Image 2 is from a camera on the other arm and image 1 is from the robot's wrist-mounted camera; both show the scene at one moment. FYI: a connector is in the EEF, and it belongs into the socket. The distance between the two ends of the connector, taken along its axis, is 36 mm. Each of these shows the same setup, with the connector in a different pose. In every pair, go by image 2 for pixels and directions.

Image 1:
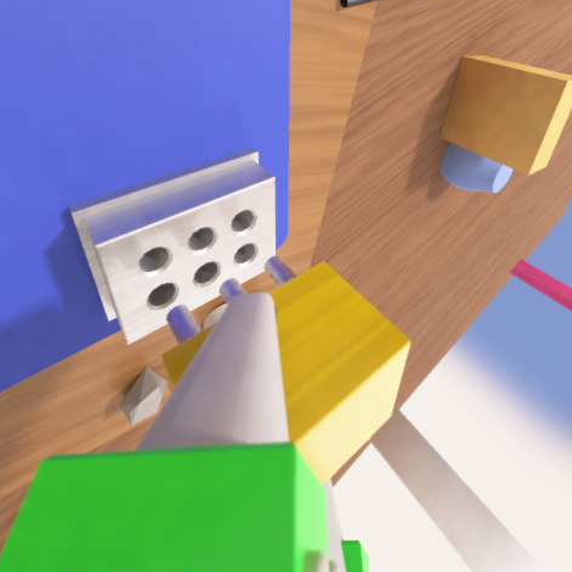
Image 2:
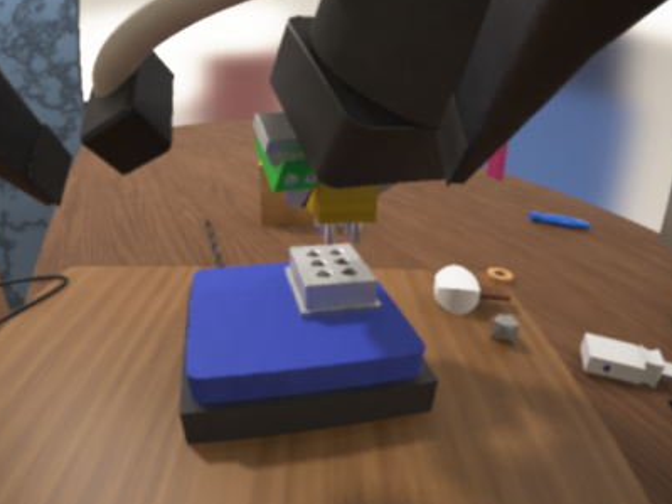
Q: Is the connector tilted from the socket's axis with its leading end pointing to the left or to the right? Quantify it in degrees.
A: 0°
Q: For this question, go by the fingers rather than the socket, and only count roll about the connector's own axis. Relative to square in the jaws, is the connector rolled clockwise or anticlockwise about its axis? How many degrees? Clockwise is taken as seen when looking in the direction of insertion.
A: Clockwise, 16°
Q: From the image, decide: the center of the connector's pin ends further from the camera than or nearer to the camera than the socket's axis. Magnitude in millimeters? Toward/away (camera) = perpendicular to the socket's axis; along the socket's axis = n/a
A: Nearer, 0.2 mm
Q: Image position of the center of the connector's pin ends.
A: [336, 233]

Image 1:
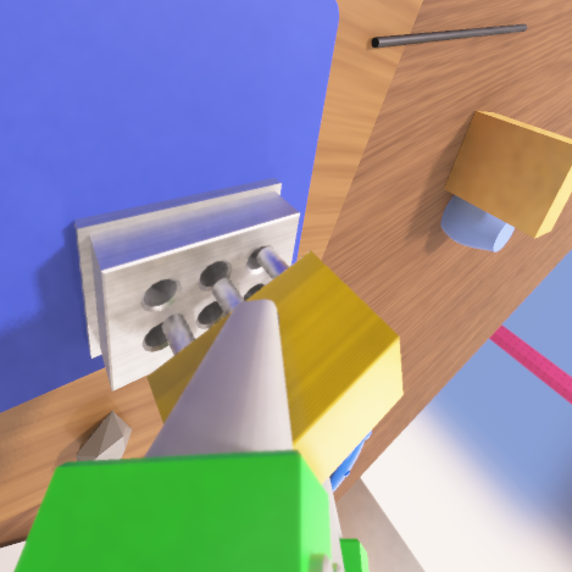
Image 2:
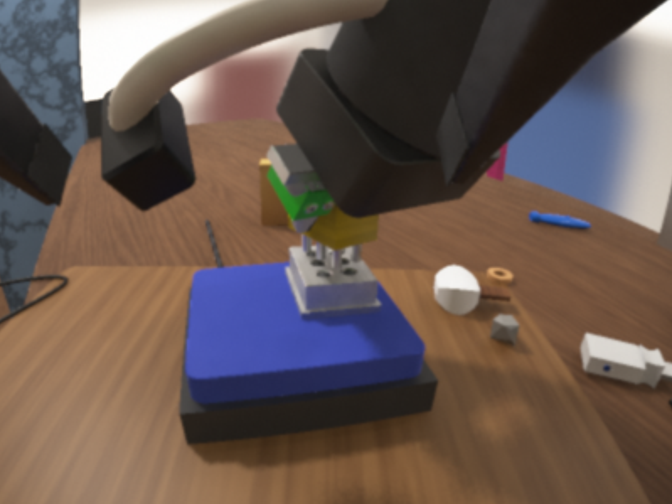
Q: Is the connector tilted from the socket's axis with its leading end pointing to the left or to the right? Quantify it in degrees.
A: 0°
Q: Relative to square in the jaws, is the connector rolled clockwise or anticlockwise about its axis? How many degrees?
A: 0°
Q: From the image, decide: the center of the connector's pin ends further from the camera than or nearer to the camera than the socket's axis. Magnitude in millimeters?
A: Further, 3.1 mm
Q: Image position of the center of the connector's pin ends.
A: [330, 255]

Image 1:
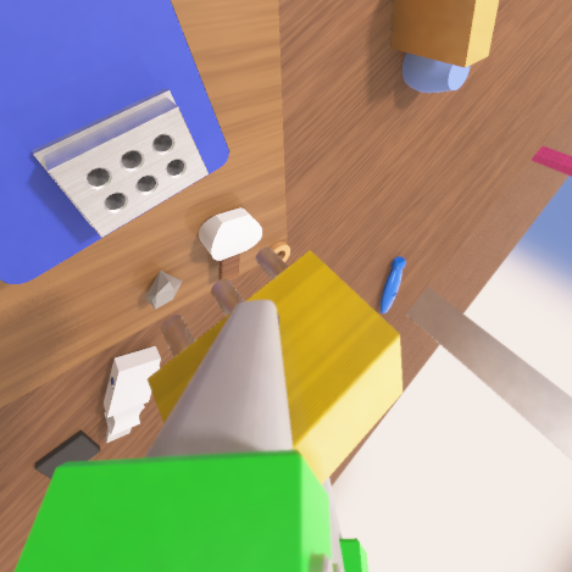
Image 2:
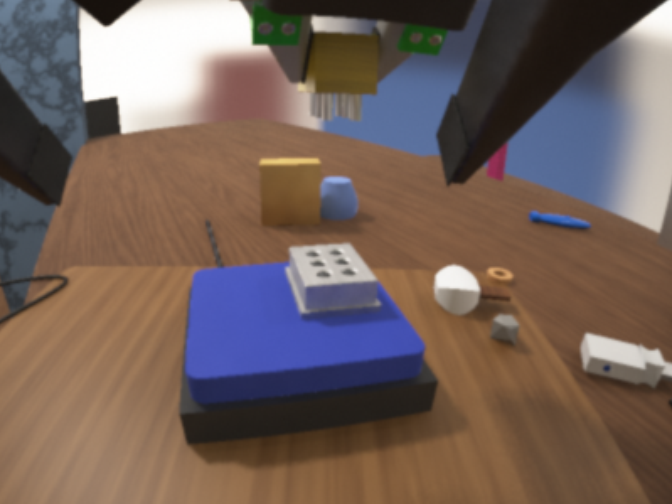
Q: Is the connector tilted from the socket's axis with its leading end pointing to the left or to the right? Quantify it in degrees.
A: 0°
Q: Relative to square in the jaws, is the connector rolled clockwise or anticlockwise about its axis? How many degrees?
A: 0°
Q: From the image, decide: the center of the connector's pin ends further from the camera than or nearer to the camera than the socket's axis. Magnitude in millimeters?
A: 0.0 mm
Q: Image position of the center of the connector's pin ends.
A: [334, 117]

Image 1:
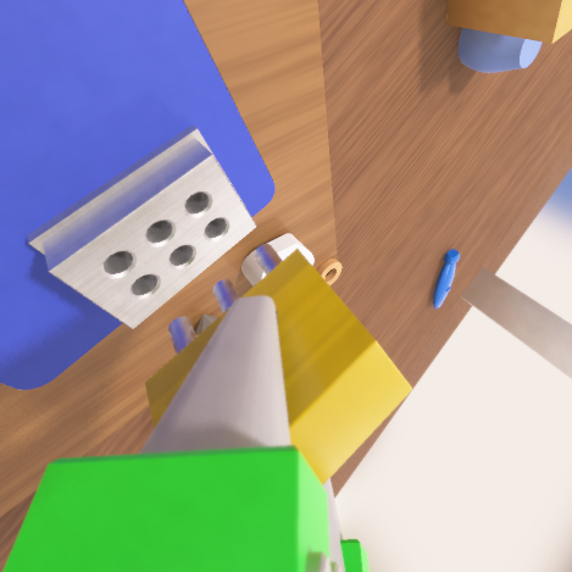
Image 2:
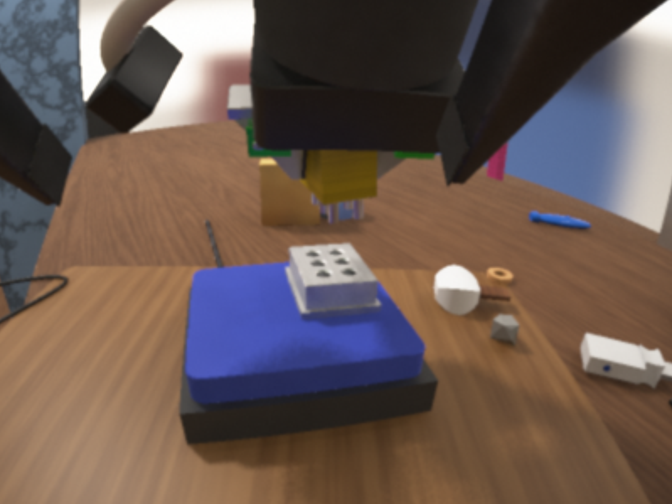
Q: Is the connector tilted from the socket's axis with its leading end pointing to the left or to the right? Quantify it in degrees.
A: Right, 4°
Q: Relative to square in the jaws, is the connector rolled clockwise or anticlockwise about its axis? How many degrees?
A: Anticlockwise, 13°
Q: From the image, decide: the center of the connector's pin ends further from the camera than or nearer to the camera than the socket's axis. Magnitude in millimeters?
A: Further, 6.0 mm
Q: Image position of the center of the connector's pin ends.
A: [336, 209]

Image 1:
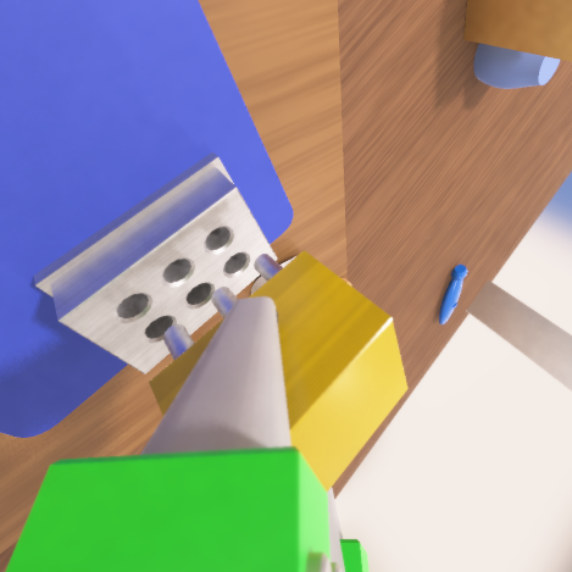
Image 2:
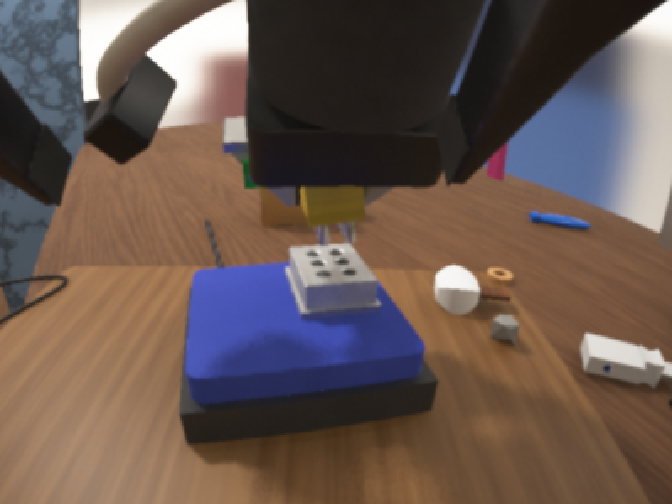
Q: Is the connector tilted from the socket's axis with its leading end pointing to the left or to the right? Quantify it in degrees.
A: Right, 7°
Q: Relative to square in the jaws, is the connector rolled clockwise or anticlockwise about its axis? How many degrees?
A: 0°
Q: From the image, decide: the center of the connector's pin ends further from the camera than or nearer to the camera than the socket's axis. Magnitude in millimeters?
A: Further, 4.7 mm
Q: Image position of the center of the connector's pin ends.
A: [334, 235]
